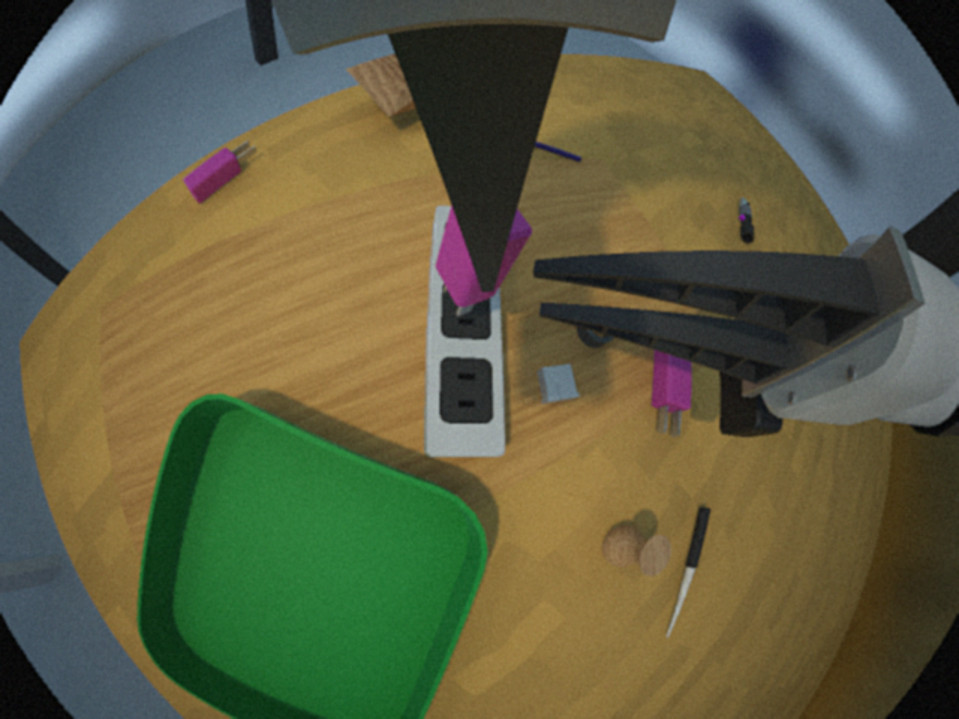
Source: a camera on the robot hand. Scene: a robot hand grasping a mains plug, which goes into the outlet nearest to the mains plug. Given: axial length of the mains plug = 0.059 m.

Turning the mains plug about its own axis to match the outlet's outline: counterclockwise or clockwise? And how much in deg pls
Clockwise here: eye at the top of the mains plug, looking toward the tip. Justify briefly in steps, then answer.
Across its tip, its midline runs from x=449, y=288 to x=463, y=314
Matched to the outlet, that would run from x=456, y=287 to x=456, y=315
So it's rolled about 28° counterclockwise
=> 28° clockwise
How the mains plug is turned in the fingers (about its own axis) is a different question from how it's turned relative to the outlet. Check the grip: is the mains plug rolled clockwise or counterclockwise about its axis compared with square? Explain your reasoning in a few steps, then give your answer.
Across its tip, its midline runs from x=449, y=288 to x=463, y=314
Square in the fingers, that would run from x=456, y=287 to x=456, y=315
So it's rolled about 28° counterclockwise
=> Counterclockwise
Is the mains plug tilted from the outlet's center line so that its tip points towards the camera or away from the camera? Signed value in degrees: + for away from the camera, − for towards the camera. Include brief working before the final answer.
Tip at x=456, y=301
20 mm back along its center line: x=466, y=276
If it were straight, that would be at x=464, y=279
The difference has a component of 2.8 px away from the camera
At about 2.13 px/mm, that's 2.8 / 2.13 = 1.3 mm
Its top leans asin(1.3 / 20) = 4° that way, so its tip points towards the camera
=> -4
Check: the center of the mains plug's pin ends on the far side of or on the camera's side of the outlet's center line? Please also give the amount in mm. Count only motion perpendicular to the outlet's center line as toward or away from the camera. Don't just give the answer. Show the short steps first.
Tip at x=456, y=301, outlet at x=466, y=309
Gap along the axis ≈ 12.9 mm
Pushed straight in, it lands at x=452, y=312
Its miss has a component of 8.0 px towards the camera
Scale that way ≈ 1.84 px/mm
Offset = 8.0 / 1.84 = 4.3 mm
=> 4.3 mm to the camera's side
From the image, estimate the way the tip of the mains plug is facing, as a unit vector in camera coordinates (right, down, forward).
[-0.25, 0.33, 0.91]
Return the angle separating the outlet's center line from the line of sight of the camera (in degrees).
27
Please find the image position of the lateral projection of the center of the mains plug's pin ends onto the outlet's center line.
x=471, y=297
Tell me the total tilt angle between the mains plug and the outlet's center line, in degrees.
4
